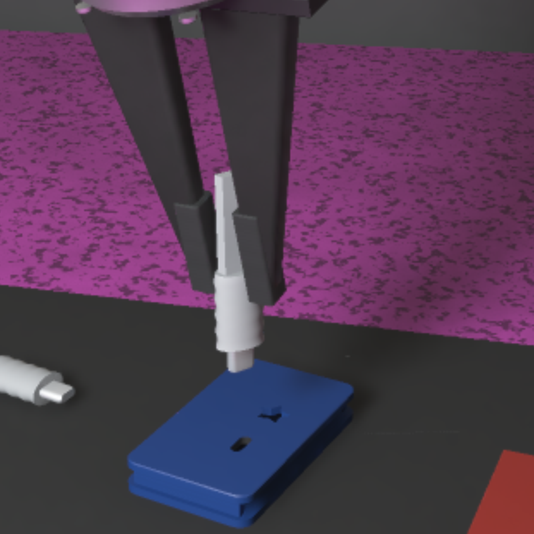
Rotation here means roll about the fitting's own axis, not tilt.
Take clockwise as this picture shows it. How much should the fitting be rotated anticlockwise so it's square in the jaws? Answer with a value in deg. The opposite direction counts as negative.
24
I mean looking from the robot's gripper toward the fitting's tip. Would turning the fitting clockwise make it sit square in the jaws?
no
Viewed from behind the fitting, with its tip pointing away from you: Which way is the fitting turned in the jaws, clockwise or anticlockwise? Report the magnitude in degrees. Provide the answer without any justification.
clockwise, 24°
